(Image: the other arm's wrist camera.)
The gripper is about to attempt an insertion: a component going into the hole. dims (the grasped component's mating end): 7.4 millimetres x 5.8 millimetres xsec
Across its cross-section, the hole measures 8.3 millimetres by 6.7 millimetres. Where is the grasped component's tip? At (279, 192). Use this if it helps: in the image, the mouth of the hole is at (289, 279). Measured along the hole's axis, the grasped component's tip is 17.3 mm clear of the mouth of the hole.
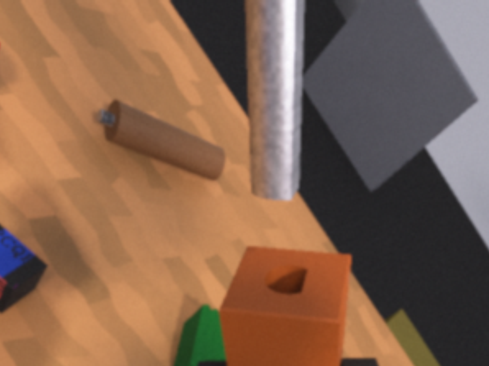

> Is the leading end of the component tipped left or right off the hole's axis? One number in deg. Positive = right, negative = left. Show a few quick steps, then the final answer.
Leading end at (279, 192)
10 mm back along its center line: (279, 102)
If it were straight, that would be at (276, 106)
The difference has a component of 3.3 px right
At about 8.62 px/mm, that's 3.3 / 8.62 = 0.4 mm
Its tail end leans asin(0.4 / 10) = 2° that way, so its leading end points left
Answer: -2
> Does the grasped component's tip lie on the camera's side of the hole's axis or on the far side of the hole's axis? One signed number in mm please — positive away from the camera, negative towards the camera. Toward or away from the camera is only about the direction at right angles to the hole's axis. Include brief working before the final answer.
Leading end at (279, 192), hole at (289, 279)
Gap along the axis ≈ 17.3 mm
Pushed straight in, it lands at (282, 300)
Its miss has a component of 21.2 px towards the camera
Scale that way ≈ 3.68 px/mm
Offset = 21.2 / 3.68 = 5.8 mm
Answer: -5.8
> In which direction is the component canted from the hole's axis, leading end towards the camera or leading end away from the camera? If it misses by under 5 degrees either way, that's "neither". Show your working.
Leading end at (279, 192)
10 mm back along its center line: (279, 102)
If it were straight, that would be at (276, 106)
The difference has a component of 5.2 px away from the camera
At about 2.87 px/mm, that's 5.2 / 2.87 = 1.8 mm
Its tail end leans asin(1.8 / 10) = 10° that way, so its leading end points towards the camera
Answer: Towards
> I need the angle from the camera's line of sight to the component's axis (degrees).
76
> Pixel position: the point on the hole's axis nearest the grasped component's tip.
(287, 173)
